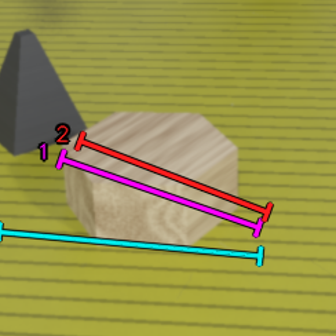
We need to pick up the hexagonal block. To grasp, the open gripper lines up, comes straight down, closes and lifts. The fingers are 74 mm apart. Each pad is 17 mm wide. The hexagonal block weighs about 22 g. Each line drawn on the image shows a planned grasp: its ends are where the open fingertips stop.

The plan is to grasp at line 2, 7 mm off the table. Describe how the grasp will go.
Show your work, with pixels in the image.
Open fingertips: (80, 141) and (267, 212)
Way in: clear.
The fingers overlap it by 13 mm from their tips.
Width at the pads: 45 mm
Once gripped, the pads press on it head-on.
Weight: about 22 g
Center of mass: (150, 176), 8 mm horizontally from the middle of where it's gripped
The pads can hold that.
Answer: It's held firmly, and lifts cleanly.
